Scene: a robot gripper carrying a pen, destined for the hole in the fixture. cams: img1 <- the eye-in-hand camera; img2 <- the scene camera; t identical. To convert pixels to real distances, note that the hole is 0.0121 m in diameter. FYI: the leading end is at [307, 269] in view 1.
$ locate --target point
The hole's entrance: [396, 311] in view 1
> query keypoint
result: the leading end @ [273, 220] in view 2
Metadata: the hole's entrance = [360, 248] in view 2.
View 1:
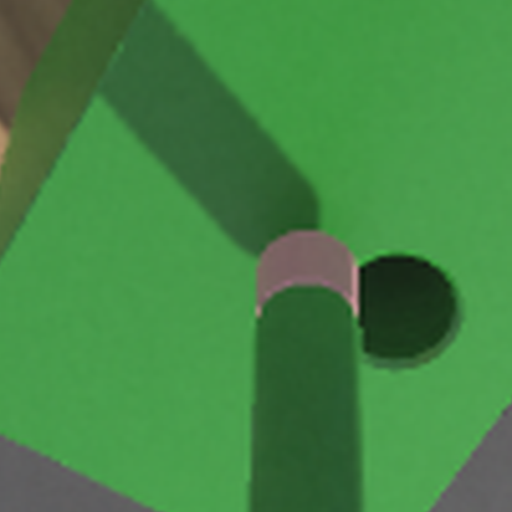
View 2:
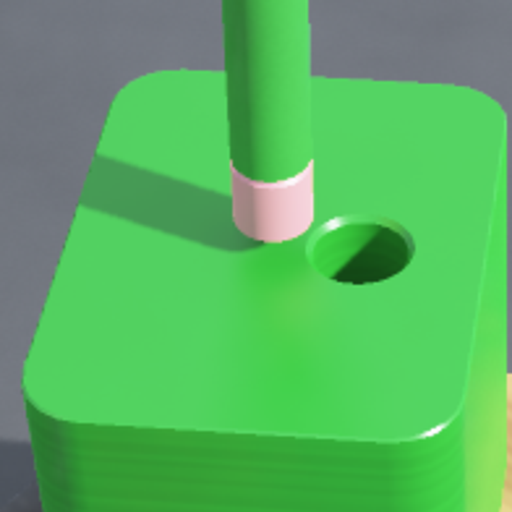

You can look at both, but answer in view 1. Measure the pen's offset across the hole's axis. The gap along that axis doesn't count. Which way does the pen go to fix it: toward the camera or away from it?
Away from the camera, 7 mm.
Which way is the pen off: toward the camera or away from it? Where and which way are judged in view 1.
Toward the camera, 7 mm.
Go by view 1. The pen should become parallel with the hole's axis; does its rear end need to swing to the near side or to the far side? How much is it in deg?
4° to the near side
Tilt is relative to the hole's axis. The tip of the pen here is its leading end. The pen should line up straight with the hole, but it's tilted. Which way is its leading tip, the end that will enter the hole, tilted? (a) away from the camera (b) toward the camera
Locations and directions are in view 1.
b
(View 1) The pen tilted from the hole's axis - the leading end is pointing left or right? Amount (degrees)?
0°
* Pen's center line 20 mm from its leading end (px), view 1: [307, 383]
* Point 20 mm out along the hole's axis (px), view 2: [354, 120]
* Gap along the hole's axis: 3 mm
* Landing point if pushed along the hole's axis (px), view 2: [274, 239]
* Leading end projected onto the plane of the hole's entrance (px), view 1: [307, 255]
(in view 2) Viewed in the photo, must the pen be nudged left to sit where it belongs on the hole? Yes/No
No
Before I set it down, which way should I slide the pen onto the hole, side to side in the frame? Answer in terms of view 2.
Right
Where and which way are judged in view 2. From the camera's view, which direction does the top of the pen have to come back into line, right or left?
Left
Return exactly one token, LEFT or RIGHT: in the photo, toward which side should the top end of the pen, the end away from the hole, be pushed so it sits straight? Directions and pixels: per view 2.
LEFT
